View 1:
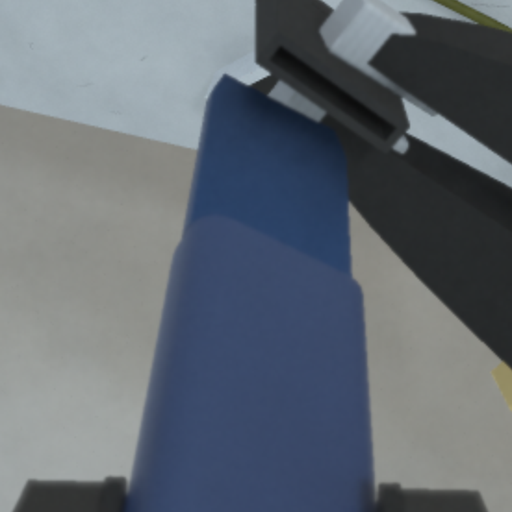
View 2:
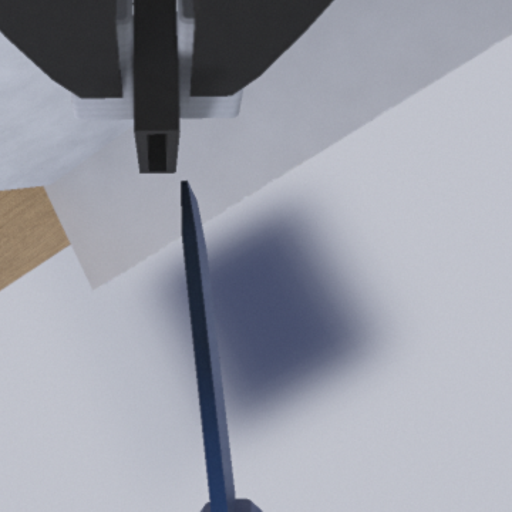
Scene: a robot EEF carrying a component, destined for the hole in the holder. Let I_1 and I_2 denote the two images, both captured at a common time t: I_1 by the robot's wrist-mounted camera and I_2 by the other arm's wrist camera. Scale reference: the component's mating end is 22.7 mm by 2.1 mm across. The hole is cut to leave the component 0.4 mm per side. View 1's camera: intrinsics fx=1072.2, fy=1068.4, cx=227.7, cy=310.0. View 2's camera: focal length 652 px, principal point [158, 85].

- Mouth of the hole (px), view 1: [334, 94]
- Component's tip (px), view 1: [278, 104]
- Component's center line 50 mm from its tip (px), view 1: [267, 293]
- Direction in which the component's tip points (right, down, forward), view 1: [0.06, -0.60, 0.80]
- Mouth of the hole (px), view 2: [157, 154]
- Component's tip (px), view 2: [189, 192]
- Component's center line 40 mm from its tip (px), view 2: [221, 475]
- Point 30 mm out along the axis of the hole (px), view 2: [161, 368]
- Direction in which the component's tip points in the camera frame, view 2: [-0.09, -0.94, 0.34]
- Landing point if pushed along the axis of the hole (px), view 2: [188, 164]
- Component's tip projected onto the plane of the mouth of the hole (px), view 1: [278, 93]

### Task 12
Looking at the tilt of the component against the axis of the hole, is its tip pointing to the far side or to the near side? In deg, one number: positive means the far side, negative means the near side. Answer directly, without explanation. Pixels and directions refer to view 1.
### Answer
-3

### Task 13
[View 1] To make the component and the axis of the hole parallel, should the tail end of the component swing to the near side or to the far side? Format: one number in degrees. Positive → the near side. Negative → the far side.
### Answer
3

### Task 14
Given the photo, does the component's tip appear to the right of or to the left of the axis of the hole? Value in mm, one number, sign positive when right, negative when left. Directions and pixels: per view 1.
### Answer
-8.7

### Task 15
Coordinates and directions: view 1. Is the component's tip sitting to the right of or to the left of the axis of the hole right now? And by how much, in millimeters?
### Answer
Left, 8.7 mm

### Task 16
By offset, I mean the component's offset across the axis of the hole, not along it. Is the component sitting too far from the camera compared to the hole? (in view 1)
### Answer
No

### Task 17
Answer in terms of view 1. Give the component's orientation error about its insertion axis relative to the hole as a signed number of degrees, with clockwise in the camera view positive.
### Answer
-7°

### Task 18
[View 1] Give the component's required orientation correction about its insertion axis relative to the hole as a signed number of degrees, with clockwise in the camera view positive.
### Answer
7°
